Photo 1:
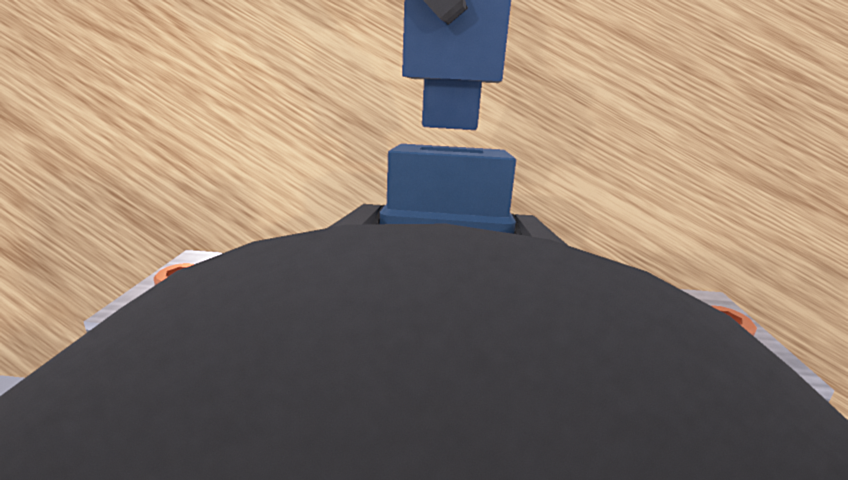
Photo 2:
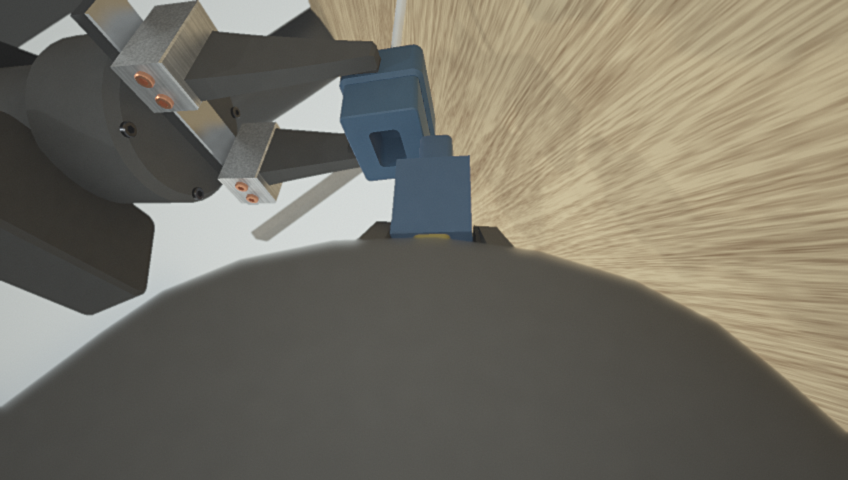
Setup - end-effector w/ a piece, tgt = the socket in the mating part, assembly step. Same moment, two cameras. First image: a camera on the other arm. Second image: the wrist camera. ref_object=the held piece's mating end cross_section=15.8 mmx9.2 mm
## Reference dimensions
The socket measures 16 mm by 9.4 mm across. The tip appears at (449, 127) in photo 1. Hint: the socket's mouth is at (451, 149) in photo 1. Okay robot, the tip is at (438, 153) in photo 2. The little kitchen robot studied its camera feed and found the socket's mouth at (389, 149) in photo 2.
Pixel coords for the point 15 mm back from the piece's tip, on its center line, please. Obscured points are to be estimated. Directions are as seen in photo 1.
(454, 71)
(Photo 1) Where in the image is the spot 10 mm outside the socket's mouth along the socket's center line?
(455, 108)
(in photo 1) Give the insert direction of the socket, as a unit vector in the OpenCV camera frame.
[-0.05, 0.95, 0.30]
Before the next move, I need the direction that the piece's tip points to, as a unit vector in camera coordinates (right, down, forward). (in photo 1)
[-0.05, 0.94, 0.34]
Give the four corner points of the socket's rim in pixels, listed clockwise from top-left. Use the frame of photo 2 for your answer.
(367, 132), (398, 128), (409, 164), (381, 167)
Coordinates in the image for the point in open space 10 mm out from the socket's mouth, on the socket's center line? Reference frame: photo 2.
(387, 174)
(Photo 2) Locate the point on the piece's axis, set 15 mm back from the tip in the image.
(437, 194)
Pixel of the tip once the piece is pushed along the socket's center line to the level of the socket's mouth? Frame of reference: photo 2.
(437, 141)
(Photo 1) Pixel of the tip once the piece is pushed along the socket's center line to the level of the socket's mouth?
(448, 145)
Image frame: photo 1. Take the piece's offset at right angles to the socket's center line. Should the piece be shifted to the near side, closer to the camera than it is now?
Yes
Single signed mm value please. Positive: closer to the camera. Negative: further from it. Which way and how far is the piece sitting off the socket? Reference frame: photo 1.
-15
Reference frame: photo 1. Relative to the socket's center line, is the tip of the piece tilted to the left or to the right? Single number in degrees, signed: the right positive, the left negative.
0
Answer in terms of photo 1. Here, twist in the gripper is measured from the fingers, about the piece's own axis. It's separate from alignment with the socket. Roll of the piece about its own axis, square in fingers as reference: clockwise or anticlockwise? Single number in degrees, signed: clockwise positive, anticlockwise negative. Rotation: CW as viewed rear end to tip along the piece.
-7
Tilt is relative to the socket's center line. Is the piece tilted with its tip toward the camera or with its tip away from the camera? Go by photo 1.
It's tilted 2° with its tip away from the camera.
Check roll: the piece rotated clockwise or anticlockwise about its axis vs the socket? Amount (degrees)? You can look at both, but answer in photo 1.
Clockwise, 3°
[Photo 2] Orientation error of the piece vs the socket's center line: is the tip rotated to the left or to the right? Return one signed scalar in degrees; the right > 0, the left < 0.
2
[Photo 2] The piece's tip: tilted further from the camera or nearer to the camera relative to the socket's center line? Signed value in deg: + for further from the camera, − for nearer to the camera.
-1
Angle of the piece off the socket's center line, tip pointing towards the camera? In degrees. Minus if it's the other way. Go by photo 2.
1
